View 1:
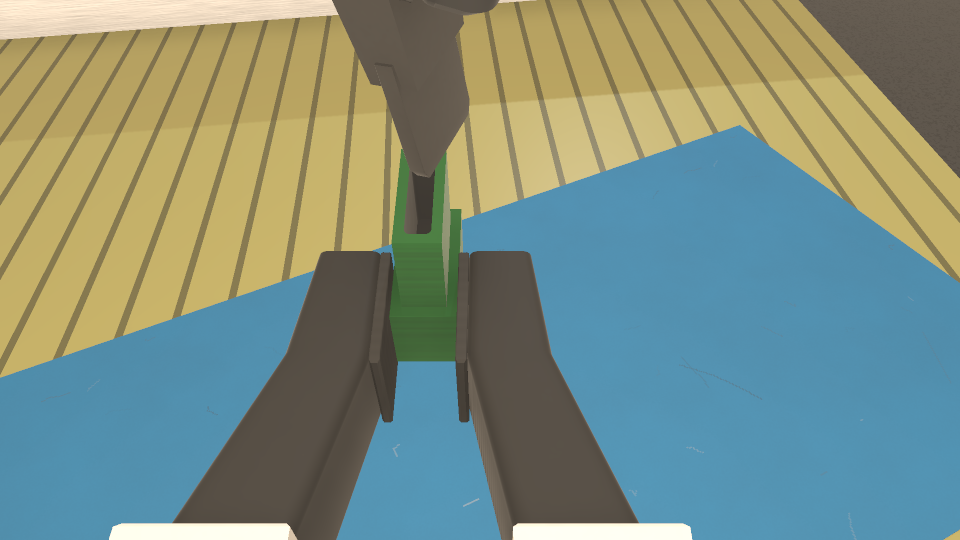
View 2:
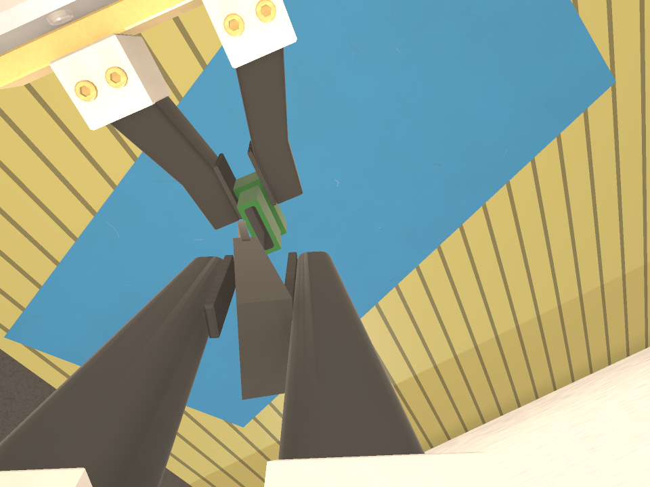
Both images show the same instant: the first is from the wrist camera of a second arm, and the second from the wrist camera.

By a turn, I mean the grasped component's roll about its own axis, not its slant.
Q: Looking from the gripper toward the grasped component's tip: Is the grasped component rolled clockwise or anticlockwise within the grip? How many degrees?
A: 4° clockwise
